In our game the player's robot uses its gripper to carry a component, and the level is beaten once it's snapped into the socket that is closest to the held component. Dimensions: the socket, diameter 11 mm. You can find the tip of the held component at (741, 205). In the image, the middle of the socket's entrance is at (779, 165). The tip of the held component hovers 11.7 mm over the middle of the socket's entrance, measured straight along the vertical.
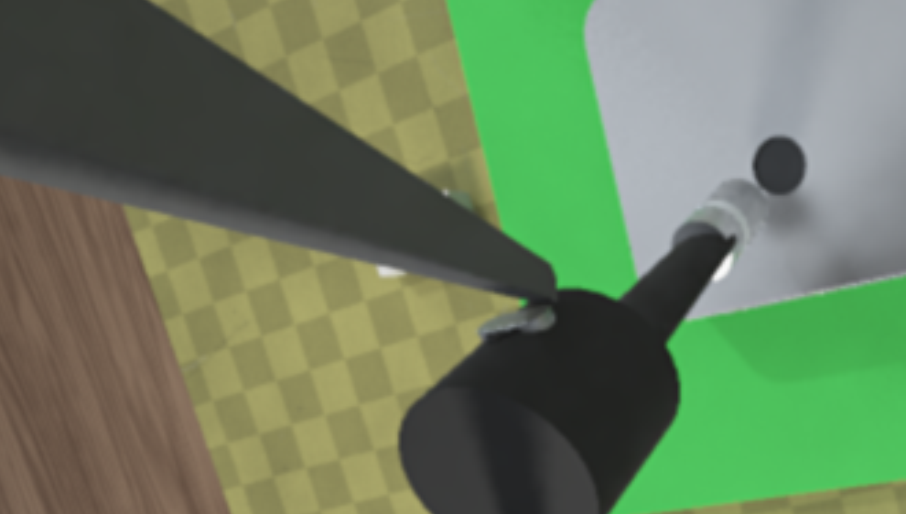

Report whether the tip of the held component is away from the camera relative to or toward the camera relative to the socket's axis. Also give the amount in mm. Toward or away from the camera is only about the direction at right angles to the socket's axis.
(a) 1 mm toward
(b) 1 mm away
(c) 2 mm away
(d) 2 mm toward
c
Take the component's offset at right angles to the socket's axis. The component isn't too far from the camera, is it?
Yes, it is.
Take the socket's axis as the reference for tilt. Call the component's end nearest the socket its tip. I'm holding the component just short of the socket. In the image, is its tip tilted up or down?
Up
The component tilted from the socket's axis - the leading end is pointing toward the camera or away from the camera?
away
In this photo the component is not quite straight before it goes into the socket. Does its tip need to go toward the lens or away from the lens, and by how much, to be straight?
Toward the lens, 5°
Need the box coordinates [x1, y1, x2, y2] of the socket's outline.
[752, 135, 806, 195]
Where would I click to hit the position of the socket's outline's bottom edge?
(775, 195)
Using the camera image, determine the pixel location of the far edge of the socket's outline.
(752, 162)
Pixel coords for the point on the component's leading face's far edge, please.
(715, 203)
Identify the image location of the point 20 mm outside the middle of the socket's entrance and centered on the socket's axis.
(739, 158)
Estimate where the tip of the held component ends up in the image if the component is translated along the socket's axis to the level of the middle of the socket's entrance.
(764, 207)
